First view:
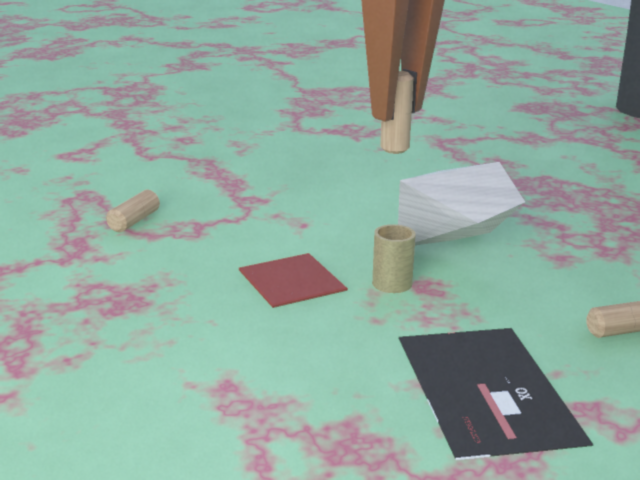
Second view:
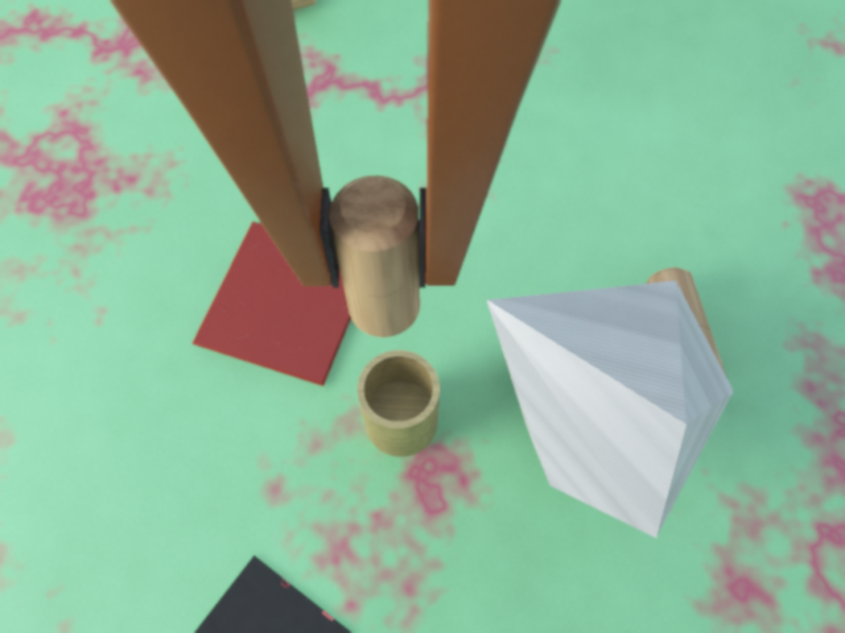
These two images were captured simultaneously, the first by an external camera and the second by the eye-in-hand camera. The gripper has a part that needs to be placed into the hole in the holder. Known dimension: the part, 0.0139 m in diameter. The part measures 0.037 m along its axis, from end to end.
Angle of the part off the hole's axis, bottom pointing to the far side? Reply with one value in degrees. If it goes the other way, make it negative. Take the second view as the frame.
-1
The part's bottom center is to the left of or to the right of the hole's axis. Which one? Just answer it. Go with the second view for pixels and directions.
Left
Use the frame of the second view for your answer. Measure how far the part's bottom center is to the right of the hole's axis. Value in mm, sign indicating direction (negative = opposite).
-1.2
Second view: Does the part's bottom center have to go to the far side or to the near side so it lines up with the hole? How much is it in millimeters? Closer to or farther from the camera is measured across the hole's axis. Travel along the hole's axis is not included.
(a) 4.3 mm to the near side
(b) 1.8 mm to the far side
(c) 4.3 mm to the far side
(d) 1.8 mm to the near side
d
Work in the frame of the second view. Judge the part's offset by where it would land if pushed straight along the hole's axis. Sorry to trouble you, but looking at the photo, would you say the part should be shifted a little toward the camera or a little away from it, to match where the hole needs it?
toward
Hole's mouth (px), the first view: (394, 232)
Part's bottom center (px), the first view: (394, 150)
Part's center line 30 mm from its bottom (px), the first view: (397, 88)
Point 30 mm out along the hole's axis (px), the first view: (398, 176)
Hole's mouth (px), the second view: (398, 388)
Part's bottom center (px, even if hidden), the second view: (385, 308)
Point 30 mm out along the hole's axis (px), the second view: (394, 341)
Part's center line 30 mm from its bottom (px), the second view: (375, 229)
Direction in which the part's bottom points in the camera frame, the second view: [0.00, 0.42, 0.91]
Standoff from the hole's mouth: 42.9 mm
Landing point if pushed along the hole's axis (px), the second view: (393, 381)
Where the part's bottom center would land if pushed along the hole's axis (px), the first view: (390, 232)
